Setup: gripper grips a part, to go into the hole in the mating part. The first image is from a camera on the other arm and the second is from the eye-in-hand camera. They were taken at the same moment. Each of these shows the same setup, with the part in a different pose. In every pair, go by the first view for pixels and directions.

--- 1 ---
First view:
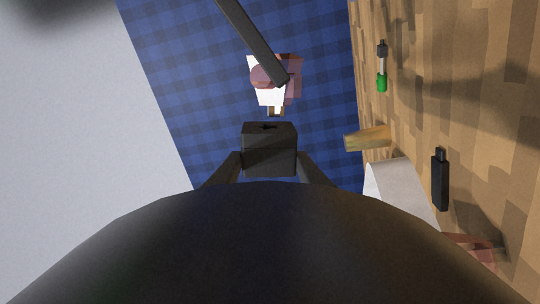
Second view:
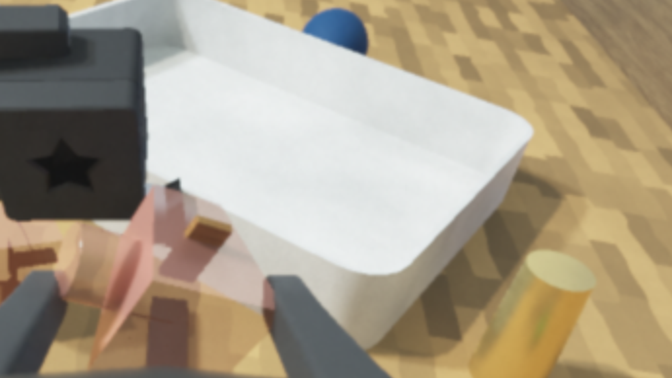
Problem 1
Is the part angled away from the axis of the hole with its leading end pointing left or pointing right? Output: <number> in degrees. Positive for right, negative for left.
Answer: 0
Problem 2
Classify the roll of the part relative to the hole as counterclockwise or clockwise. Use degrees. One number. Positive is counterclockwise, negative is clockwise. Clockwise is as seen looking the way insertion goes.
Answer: -28
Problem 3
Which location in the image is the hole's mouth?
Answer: [268, 126]
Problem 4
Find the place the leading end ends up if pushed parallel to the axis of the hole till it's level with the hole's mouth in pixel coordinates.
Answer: [275, 119]

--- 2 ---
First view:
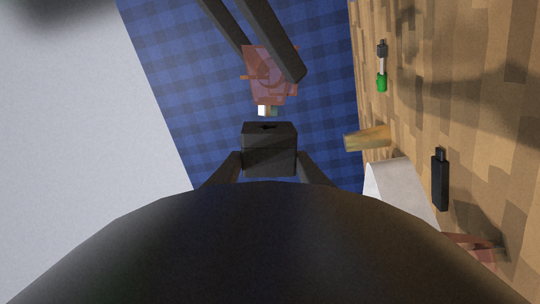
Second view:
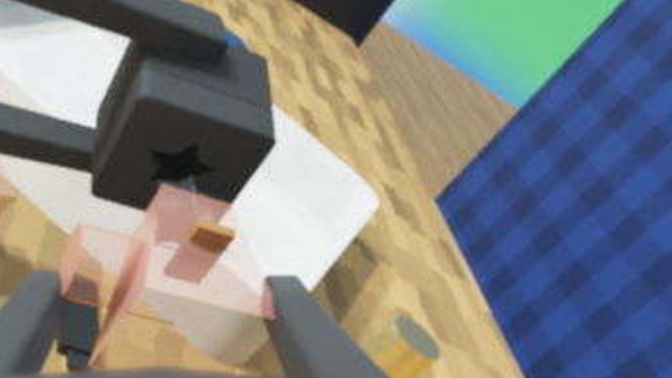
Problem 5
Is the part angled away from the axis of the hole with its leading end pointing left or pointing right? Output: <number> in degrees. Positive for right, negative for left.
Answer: 0
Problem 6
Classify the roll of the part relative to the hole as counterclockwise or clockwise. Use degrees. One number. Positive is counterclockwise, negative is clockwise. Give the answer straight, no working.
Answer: 0
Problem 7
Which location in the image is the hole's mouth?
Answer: [268, 126]
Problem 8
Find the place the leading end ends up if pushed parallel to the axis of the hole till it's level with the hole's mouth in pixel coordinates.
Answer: [268, 126]

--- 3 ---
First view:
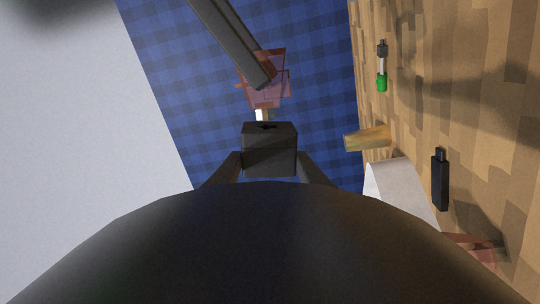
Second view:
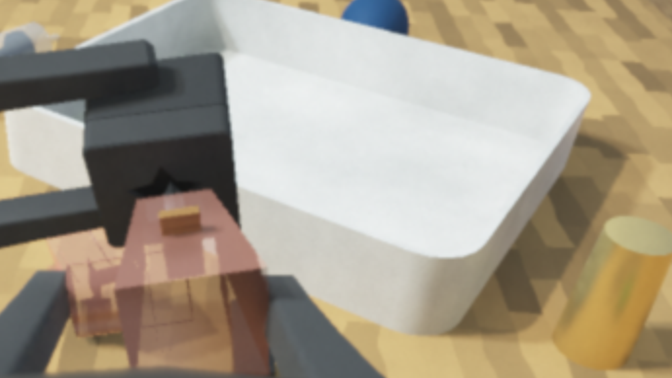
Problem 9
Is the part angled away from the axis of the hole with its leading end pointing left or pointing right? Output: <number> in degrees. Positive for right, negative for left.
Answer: 6
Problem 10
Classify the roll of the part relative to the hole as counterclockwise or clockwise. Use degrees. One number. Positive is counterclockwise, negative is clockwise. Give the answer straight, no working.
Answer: -3
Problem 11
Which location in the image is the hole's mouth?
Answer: [268, 126]
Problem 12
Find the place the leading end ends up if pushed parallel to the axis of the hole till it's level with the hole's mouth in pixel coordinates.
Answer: [266, 125]

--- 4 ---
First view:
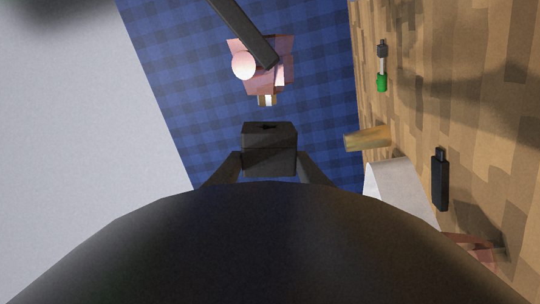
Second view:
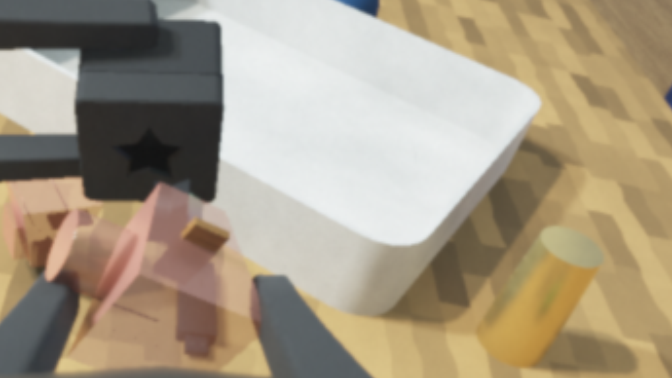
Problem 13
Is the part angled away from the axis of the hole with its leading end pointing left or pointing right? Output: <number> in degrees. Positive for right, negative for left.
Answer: 5
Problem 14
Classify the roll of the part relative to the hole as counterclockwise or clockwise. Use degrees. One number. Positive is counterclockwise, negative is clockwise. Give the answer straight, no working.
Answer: -28
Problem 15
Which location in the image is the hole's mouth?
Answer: [268, 126]
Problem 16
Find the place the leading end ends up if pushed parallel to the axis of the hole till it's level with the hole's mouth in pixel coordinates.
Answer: [266, 124]
